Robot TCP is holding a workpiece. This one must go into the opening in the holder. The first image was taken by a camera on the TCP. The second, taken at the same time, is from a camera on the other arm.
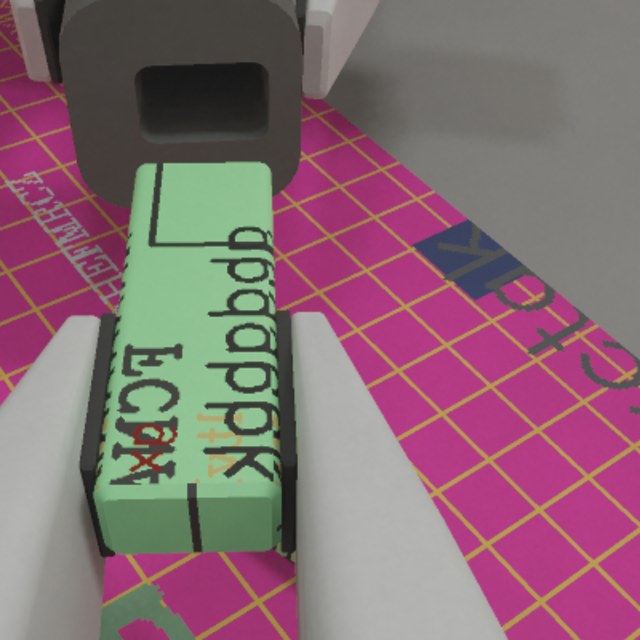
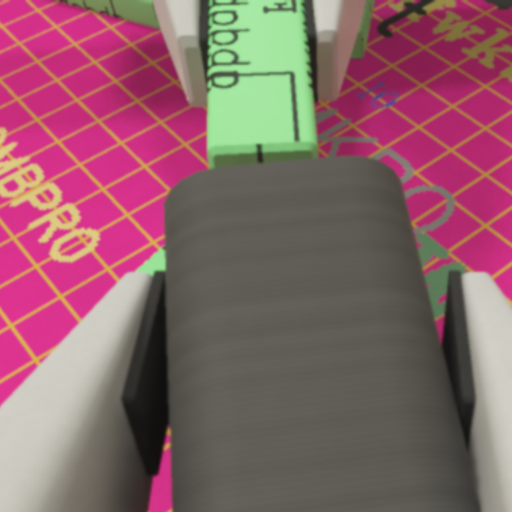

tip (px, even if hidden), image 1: (205, 193)
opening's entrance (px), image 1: (203, 104)
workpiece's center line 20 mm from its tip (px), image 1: (200, 304)
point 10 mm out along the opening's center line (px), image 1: (205, 145)
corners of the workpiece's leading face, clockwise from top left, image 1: (143, 165), (263, 164), (264, 220), (150, 221)
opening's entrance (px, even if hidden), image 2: (270, 240)
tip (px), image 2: (264, 172)
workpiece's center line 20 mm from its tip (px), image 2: (261, 83)
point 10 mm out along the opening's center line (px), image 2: (263, 184)
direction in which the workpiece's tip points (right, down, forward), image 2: [0.10, 0.82, -0.56]
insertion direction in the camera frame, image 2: [0.15, 0.83, -0.54]
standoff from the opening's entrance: 15.4 mm
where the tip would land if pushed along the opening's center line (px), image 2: (274, 255)
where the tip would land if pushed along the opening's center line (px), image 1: (202, 126)
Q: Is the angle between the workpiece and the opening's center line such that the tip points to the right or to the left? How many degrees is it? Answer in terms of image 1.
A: 3.3 degrees right
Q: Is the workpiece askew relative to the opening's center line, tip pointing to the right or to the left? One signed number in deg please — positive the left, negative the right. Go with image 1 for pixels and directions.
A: -3.3
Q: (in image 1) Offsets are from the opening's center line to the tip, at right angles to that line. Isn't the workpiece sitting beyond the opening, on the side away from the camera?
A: Yes
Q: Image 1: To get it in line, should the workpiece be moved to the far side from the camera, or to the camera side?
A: To the camera side, 3.3 mm.
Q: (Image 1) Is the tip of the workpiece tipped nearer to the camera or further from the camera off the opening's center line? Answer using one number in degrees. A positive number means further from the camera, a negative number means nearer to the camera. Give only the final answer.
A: -1.1
